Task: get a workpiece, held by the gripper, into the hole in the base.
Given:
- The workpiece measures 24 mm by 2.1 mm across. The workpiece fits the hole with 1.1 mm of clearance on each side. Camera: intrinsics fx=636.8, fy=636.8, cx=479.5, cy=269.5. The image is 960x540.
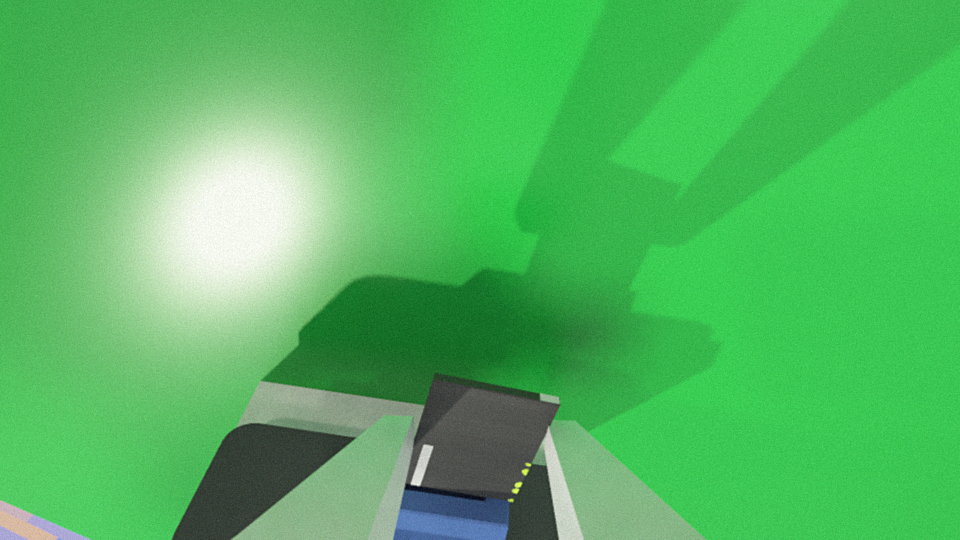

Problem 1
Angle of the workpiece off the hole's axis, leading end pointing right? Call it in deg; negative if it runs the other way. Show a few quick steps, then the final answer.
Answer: Leading end at (458, 488)
30 mm back along its center line: (495, 395)
If it were straight, that would be at (474, 390)
The difference has a component of 21.4 px right
At about 5.38 px/mm, that's 21.4 / 5.38 = 4.0 mm
Its back end leans asin(4.0 / 30) = 8° that way, so its leading end points left
Final answer: -8
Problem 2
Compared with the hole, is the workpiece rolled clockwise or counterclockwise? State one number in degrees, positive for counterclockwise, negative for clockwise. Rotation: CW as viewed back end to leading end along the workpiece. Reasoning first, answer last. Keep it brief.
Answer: Across its leading end, its midline runs from (402, 478) to (512, 497)
Matched to the hole, that would run from (403, 475) to (512, 501)
So it's rolled about 4° counterclockwise
Final answer: 4
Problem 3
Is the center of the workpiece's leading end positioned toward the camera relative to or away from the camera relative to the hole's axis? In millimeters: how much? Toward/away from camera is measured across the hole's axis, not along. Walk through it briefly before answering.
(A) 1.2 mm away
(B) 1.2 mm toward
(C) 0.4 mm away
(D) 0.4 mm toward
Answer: Leading end at (458, 488), hole at (426, 484)
Gap along the axis ≈ 1.7 mm
Pushed straight in, it lands at (457, 493)
Its miss has a component of 4.8 px toward the camera
Scale that way ≈ 4.01 px/mm
Offset = 4.8 / 4.01 = 1.2 mm
Final answer: B
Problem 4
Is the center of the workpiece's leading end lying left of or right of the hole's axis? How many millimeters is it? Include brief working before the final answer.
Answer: Leading end at (458, 488), hole at (426, 484)
Gap along the axis ≈ 1.7 mm
Pushed straight in, it lands at (457, 493)
Its miss has a component of 31.3 px right
Scale that way ≈ 4.64 px/mm
Offset = 31.3 / 4.64 = 6.7 mm
Final answer: right, 6.7 mm
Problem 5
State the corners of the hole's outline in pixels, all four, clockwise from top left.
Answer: (369, 467), (487, 484), (486, 501), (364, 483)
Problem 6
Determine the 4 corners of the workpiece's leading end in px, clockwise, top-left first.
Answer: (403, 474), (512, 493), (512, 502), (402, 483)
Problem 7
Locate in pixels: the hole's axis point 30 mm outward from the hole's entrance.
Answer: (438, 387)
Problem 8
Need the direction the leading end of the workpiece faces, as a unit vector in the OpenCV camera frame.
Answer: [-0.25, 0.77, 0.58]
